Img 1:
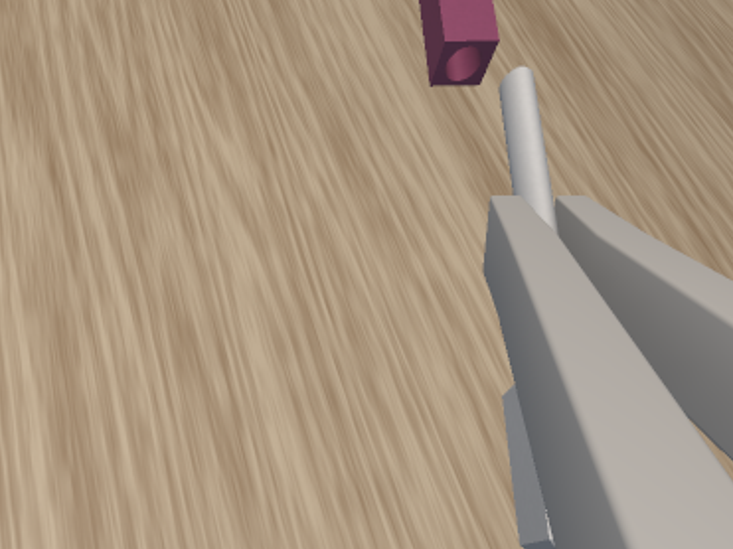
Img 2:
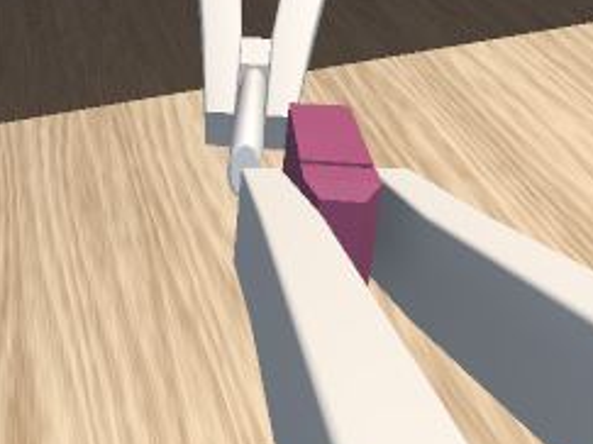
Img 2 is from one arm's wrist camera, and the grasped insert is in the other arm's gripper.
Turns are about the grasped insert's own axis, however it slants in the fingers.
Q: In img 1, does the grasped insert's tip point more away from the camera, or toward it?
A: away
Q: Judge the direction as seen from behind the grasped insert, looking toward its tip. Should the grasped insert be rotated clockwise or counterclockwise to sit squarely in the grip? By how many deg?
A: 0°
